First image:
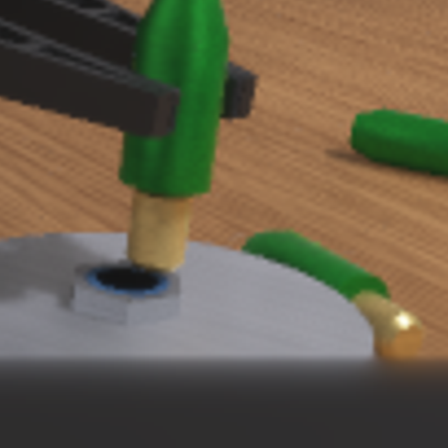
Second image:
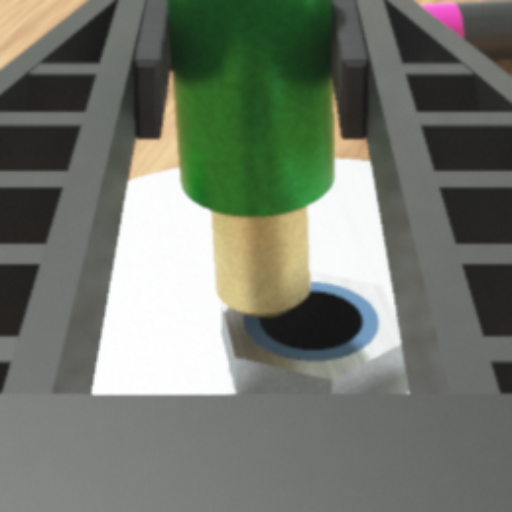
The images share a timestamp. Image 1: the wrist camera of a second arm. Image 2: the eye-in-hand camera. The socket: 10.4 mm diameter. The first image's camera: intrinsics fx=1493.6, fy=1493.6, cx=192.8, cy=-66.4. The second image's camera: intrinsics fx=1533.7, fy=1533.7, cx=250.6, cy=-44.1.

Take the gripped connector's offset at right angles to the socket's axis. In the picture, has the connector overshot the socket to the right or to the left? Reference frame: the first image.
It has overshot to the right.

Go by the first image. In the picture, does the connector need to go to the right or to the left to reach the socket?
It needs to go to the left.

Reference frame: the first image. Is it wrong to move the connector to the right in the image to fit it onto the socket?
Yes

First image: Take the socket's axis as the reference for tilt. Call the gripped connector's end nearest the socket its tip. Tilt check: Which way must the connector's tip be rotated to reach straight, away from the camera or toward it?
The tip must be rotated 2.6° away from the camera.

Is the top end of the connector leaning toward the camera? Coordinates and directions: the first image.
No

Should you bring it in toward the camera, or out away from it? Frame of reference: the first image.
In toward the camera

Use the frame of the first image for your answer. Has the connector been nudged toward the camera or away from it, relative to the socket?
Away from it

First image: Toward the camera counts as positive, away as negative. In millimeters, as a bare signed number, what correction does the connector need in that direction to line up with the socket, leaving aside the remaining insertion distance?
3.0
